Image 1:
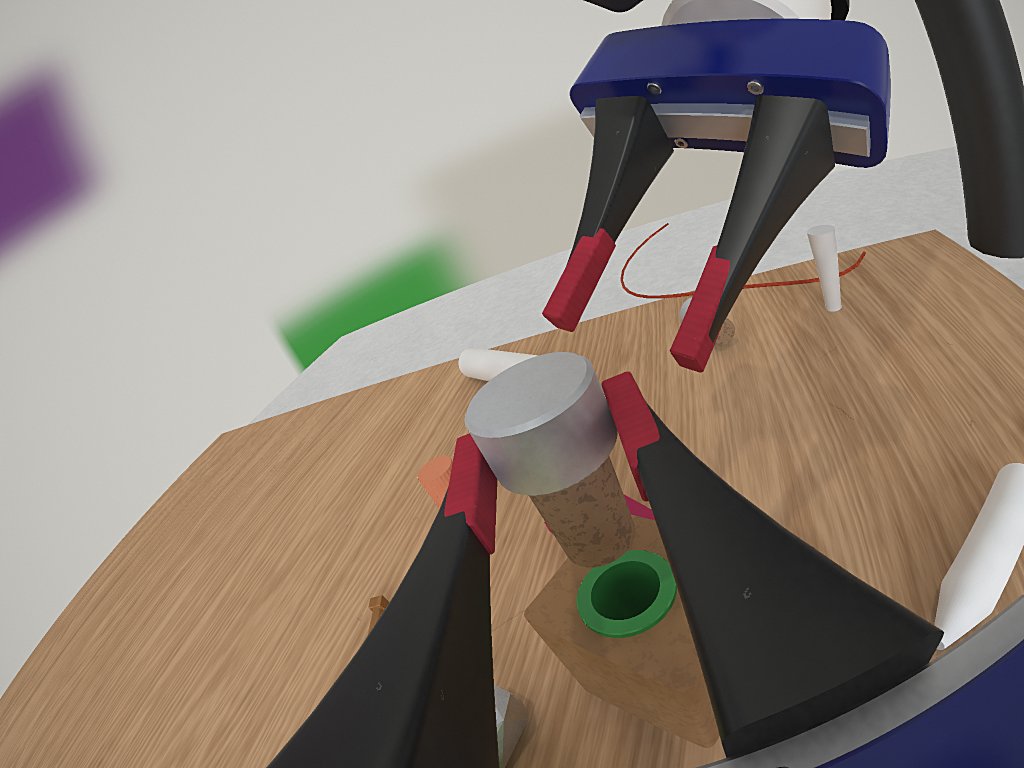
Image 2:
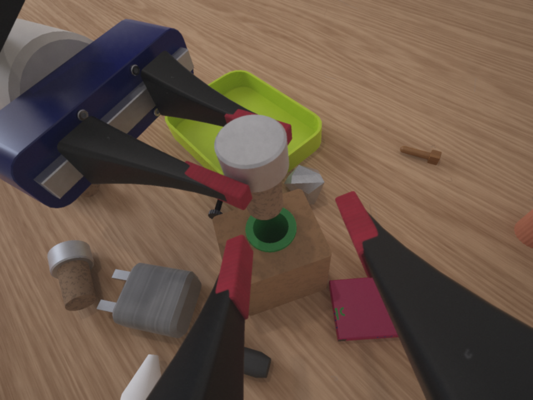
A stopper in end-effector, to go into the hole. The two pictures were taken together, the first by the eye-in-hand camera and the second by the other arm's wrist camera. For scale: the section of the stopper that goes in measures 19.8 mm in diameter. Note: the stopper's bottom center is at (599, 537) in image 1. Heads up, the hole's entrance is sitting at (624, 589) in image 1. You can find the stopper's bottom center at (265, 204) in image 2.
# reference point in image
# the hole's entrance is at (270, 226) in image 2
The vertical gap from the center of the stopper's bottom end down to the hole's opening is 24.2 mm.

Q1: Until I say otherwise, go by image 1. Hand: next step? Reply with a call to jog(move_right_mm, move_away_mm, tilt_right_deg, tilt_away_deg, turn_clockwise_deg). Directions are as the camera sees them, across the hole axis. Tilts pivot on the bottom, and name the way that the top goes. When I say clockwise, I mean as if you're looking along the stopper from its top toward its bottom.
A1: jog(-0.1, 0.2, 0, 0, 0)
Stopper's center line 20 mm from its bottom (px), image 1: (572, 482)
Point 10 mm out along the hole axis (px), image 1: (615, 569)
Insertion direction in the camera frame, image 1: [0.42, 0.81, 0.41]
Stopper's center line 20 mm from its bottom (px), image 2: (259, 180)
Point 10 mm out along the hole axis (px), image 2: (268, 218)
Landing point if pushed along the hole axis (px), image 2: (270, 226)
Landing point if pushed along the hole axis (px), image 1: (625, 590)
